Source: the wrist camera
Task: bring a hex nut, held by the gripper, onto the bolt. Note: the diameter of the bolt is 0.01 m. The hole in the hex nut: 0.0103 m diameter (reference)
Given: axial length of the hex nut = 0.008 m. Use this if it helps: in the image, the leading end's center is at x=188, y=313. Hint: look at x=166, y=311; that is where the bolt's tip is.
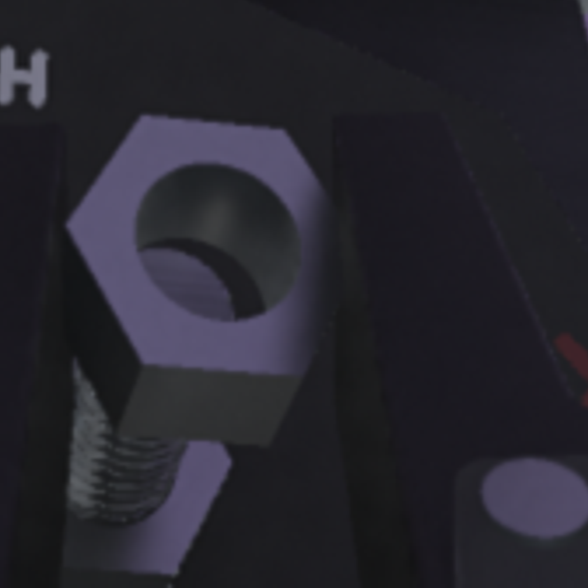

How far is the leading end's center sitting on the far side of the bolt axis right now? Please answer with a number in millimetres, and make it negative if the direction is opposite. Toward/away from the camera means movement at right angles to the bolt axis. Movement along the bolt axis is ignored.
-4.2

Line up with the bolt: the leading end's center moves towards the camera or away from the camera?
Away

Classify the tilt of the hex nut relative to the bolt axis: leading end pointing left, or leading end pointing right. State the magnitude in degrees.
0°

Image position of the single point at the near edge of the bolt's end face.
x=140, y=374

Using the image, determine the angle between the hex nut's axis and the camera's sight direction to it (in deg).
32°

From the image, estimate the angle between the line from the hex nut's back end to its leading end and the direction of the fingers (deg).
64°

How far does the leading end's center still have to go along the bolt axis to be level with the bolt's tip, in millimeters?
7.8 mm

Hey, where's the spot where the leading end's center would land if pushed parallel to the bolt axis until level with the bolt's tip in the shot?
x=162, y=376
